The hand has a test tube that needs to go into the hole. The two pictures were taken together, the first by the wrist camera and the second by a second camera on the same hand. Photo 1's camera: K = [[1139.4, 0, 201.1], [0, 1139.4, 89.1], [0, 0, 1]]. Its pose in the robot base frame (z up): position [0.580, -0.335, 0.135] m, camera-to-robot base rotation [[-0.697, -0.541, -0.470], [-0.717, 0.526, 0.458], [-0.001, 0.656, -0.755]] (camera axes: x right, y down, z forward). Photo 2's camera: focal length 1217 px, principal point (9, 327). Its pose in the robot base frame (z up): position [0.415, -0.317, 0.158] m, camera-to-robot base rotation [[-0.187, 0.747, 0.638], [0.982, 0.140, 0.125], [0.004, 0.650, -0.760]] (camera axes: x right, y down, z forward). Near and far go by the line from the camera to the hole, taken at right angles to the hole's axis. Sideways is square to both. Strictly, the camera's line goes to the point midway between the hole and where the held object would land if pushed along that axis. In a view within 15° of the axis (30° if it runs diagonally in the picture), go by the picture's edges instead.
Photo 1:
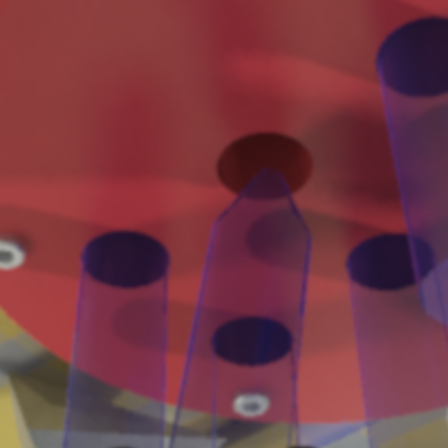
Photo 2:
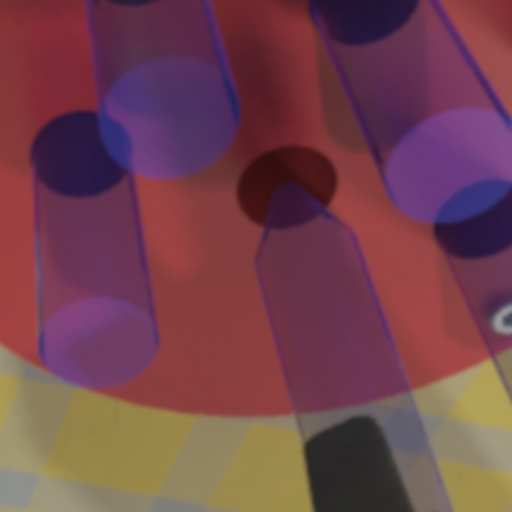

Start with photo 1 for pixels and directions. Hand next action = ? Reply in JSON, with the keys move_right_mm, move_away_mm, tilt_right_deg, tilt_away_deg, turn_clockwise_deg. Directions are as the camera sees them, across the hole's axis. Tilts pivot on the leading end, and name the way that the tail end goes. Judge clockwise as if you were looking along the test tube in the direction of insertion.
{"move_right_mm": -0.7, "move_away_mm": -0.1, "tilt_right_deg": 8, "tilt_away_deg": 3, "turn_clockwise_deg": 0}
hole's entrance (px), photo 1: (264, 167)
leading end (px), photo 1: (270, 177)
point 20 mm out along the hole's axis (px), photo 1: (271, 283)
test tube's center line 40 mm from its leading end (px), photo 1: (232, 431)
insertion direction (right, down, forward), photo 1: [0.00, -0.66, 0.75]
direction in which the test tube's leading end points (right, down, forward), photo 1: [0.15, -0.62, 0.77]
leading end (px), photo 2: (287, 192)
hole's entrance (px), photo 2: (286, 188)
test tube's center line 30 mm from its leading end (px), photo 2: (342, 373)
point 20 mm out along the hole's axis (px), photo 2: (316, 283)
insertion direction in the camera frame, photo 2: [0.00, -0.65, 0.76]
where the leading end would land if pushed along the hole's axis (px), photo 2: (284, 184)
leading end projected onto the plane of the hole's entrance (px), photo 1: (270, 167)
